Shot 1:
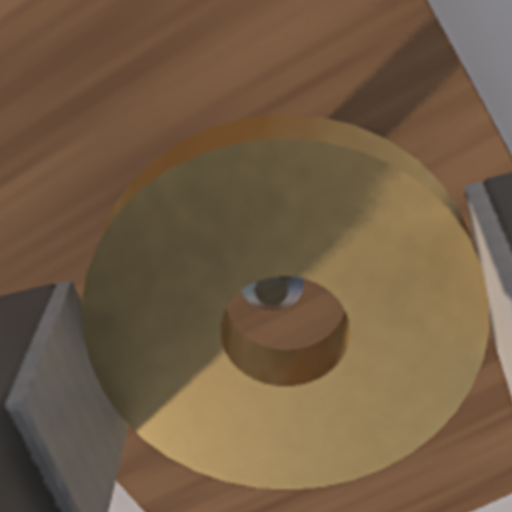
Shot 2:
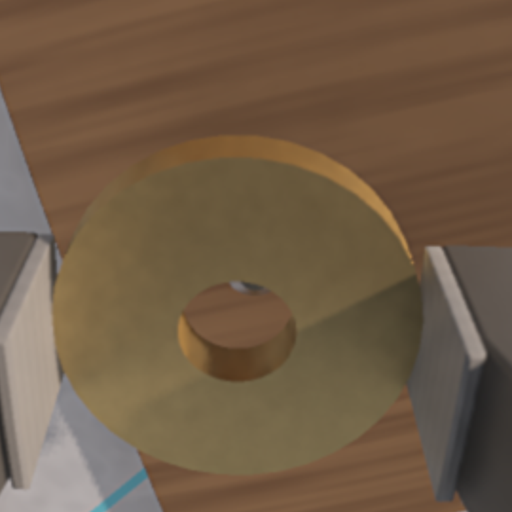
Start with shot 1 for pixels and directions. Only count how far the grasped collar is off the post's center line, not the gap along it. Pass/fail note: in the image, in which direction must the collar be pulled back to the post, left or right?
Left
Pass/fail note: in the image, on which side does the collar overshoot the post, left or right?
Right
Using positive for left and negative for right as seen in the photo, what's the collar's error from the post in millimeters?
-1 mm
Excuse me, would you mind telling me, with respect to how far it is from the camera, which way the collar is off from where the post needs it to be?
Too near the camera
